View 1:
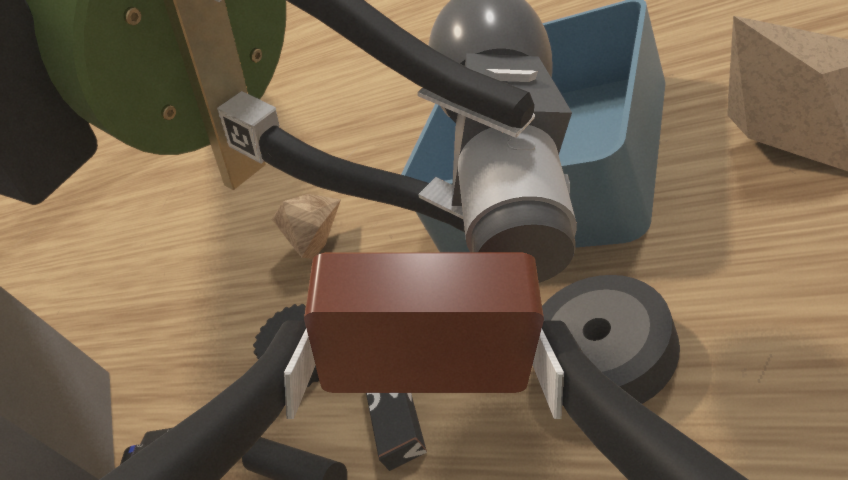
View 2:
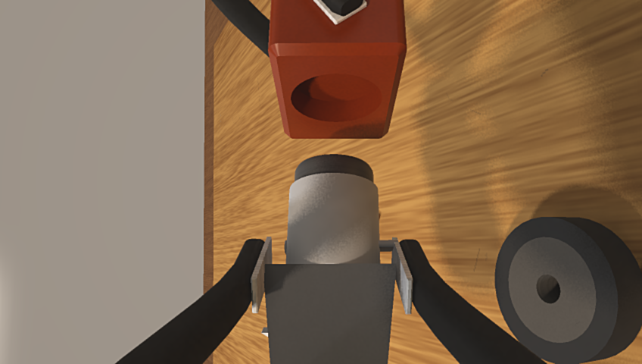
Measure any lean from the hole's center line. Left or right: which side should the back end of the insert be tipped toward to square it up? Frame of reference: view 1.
Right

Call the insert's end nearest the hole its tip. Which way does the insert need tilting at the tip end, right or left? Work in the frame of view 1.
Left

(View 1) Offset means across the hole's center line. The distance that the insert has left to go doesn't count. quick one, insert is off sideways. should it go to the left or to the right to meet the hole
to the left

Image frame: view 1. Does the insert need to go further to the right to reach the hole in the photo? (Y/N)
N

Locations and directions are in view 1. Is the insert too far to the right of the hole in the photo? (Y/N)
Y
